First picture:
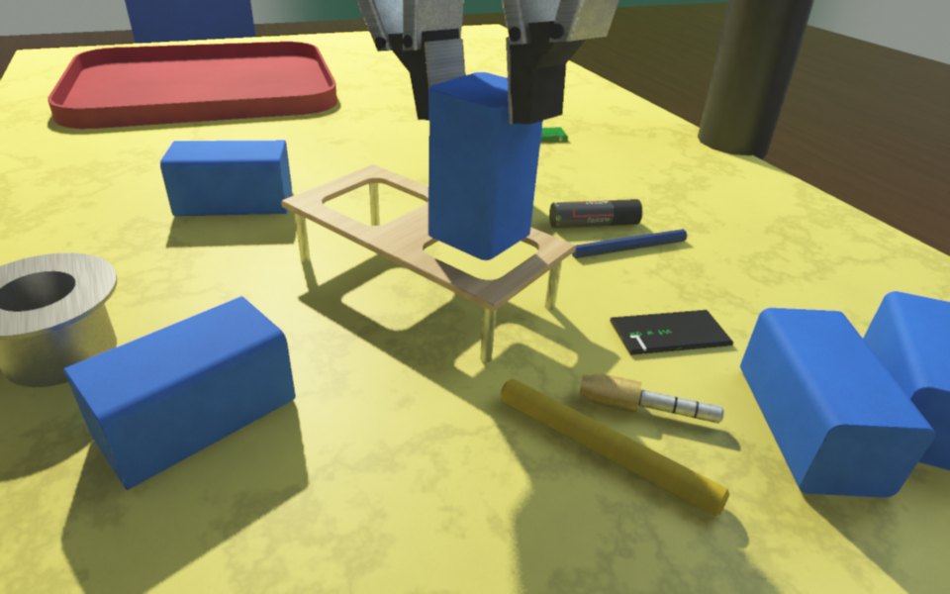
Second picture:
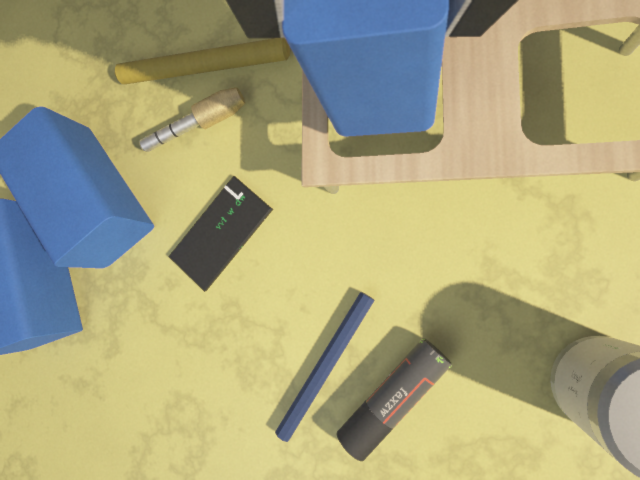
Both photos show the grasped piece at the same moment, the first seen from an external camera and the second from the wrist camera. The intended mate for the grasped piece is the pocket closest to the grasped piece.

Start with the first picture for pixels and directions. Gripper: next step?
It's lined up and straight, so push it straight in.
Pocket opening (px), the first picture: (481, 246)
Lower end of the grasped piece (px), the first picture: (479, 233)
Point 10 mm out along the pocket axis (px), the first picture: (482, 226)
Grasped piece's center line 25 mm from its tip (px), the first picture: (482, 178)
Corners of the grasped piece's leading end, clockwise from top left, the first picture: (423, 234), (472, 208), (533, 233), (486, 263)
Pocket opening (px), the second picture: (383, 99)
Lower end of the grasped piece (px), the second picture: (382, 85)
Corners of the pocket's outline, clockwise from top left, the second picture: (326, 50), (441, 37), (444, 151), (327, 158)
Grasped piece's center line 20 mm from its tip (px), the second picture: (377, 56)
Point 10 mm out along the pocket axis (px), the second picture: (381, 86)
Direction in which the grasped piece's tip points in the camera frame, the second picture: [0.21, 0.08, 0.97]
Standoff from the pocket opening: 6.8 mm
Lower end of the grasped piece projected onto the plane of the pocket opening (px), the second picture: (384, 94)
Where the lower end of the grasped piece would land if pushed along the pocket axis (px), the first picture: (478, 248)
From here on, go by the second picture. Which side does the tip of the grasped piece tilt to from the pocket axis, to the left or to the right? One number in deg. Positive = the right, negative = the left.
0
